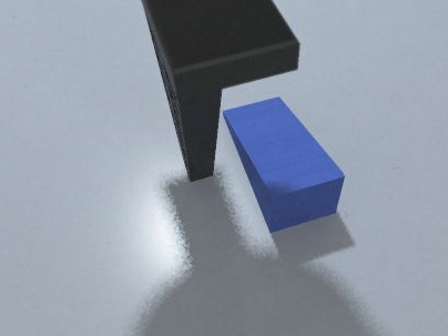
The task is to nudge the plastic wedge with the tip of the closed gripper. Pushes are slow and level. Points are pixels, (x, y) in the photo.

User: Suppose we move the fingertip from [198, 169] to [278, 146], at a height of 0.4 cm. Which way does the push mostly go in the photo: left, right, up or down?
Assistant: right

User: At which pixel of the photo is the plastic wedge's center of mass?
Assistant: [282, 162]

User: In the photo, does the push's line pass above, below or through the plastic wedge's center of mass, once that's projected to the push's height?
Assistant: Above it

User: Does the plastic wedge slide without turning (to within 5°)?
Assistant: No.
